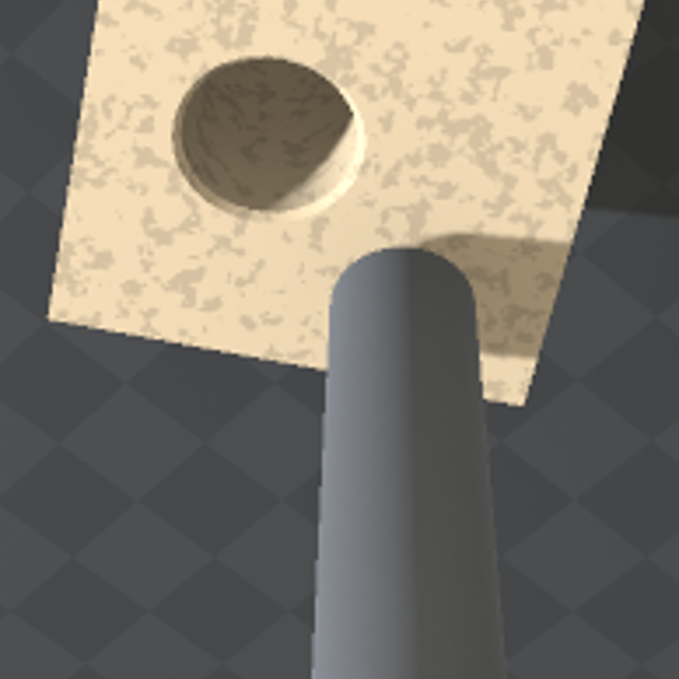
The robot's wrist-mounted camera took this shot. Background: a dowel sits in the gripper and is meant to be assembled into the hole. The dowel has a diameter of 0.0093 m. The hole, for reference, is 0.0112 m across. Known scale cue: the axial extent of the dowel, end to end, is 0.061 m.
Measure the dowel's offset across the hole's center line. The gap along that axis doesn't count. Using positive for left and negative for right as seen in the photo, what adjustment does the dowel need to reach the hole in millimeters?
+9.0 mm
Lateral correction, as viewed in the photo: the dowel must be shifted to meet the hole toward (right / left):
Left
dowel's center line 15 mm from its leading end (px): [405, 476]
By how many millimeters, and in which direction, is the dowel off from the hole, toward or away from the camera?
10.5 mm away from the camera
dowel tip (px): [402, 308]
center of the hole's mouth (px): [268, 140]
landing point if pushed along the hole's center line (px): [402, 287]
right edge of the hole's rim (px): [357, 145]
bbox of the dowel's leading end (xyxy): [330, 246, 475, 367]
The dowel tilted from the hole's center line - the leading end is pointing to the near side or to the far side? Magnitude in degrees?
0°
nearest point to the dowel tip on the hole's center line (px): [266, 159]
